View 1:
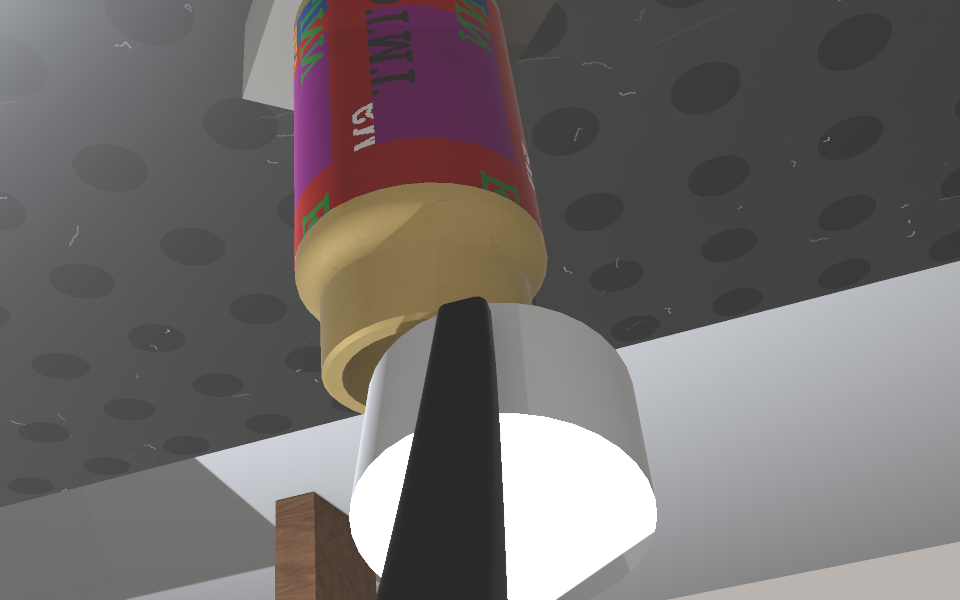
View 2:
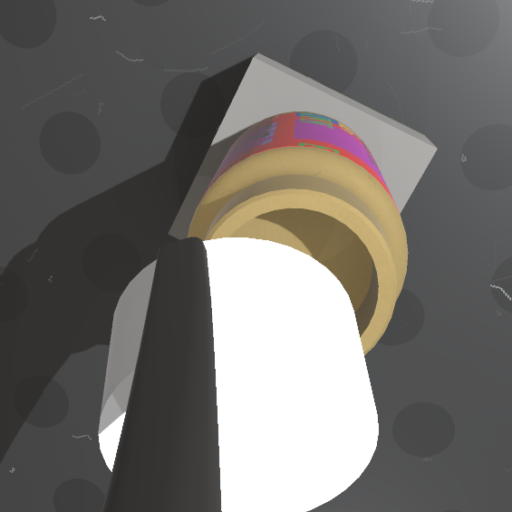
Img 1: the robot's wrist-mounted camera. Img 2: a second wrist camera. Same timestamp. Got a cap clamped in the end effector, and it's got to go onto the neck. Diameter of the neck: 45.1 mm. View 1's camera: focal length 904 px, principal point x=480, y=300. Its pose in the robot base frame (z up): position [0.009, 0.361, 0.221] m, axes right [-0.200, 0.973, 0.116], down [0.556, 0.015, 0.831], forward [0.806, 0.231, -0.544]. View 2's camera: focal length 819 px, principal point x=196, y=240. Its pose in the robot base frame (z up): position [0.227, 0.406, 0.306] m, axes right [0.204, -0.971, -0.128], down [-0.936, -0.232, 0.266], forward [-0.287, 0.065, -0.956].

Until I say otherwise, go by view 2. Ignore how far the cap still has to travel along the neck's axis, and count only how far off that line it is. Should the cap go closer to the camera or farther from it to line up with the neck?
Closer

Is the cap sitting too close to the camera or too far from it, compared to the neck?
Too far

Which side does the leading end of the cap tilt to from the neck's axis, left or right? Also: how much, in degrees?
left, 9°

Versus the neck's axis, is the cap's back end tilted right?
yes

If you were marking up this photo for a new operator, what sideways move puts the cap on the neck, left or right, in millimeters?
Right, 11 mm

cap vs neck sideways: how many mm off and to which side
11 mm, left

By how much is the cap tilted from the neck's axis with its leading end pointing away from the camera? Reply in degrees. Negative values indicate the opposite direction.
-20
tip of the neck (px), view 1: x=433, y=374
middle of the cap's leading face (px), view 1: x=500, y=408
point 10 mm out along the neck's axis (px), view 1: x=437, y=418
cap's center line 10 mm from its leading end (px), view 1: x=501, y=446
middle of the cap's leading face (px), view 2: x=233, y=334
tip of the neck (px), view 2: x=293, y=289
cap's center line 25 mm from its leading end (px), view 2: x=237, y=426
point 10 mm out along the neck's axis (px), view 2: x=292, y=304
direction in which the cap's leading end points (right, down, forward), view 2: [0.01, -0.59, 0.81]
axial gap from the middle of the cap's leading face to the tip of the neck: 13 mm
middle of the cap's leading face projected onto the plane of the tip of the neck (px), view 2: x=238, y=313
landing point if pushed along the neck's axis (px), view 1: x=492, y=352

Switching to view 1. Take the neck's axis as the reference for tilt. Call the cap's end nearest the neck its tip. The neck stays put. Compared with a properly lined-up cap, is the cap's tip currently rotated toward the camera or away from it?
The tip is rotated 21° away from the camera.

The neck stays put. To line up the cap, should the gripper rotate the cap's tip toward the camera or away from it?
Rotate the tip 21° toward the camera.

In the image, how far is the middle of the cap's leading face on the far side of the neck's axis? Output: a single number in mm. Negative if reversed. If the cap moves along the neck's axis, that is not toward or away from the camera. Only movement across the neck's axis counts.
-6
